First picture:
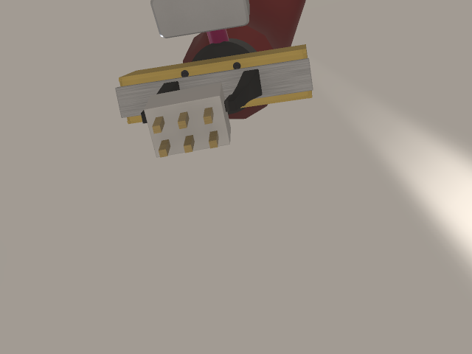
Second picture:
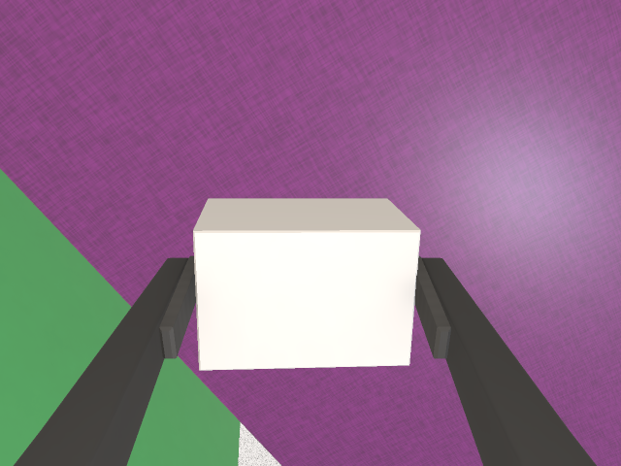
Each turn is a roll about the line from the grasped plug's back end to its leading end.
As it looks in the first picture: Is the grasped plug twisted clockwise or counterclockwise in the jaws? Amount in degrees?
Counterclockwise, 1°
